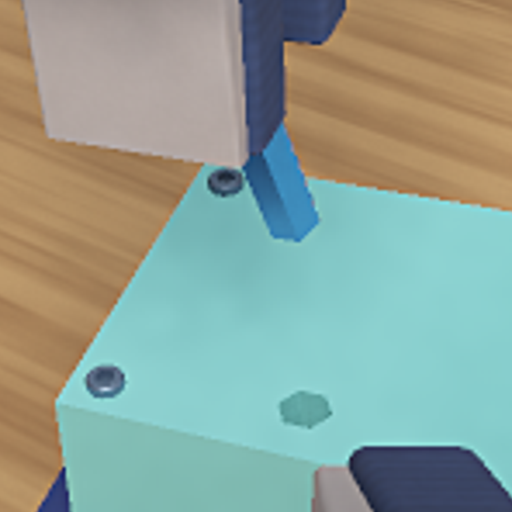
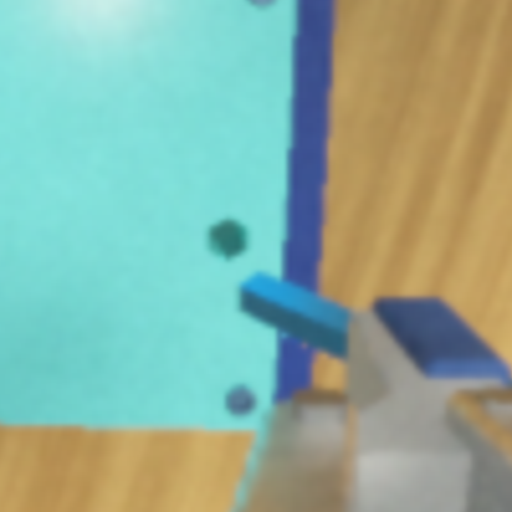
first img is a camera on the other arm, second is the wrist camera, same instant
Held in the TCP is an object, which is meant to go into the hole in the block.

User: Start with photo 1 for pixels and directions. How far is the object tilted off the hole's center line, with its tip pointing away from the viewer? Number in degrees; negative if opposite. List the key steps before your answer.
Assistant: If it were straight, the object would be seen about 52° from end-on
It's seen about 28° from end-on
Its tail end leans 52 - 28 = 24° toward the viewer, so its tip points away from the viewer
So: 24

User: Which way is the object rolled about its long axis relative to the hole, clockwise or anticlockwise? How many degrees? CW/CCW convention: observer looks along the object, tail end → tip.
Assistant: Anticlockwise, 1°

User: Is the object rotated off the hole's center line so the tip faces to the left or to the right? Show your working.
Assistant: Tip at (292, 218)
10 mm back along its center line: (278, 182)
If it were straight, that would be at (290, 154)
The difference has a component of 13.2 px to the left
At about 8.23 px/mm, that's 13.2 / 8.23 = 1.6 mm
Its tail end leans asin(1.6 / 10) = 9° that way, so its tip points to the right
So: Right

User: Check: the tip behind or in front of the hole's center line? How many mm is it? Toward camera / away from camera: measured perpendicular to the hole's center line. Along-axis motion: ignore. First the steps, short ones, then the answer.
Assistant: Photo 1: tip at (292, 218), hole at (304, 409)
Photo 2: tip at (255, 295), hole at (227, 239)
Let g be the gap along the axis, d the offset away from photo 1's camera, and s the offset to the right in photo 1
s ≈ -0.6 mm
In photo 1 it looks 24.2 mm out along the axis: 0.72 g + 0.69 d = 24.2
In photo 2 it looks 0.2 mm across the axis (right is positive): -0.99 d + 0.14 s = 0.2
Solving: g = 33.9 mm, d = -0.3 mm
So: In front, 0.3 mm

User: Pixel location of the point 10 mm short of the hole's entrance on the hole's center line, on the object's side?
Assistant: (302, 355)

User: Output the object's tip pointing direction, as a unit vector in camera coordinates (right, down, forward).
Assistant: [0.31, 0.40, 0.86]

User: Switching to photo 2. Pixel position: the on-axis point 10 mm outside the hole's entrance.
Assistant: (234, 252)

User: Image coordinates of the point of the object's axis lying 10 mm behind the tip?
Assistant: (297, 313)

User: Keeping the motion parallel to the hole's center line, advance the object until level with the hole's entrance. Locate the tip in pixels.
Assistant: (230, 242)

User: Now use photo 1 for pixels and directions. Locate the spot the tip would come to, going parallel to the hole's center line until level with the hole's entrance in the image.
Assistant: (300, 410)
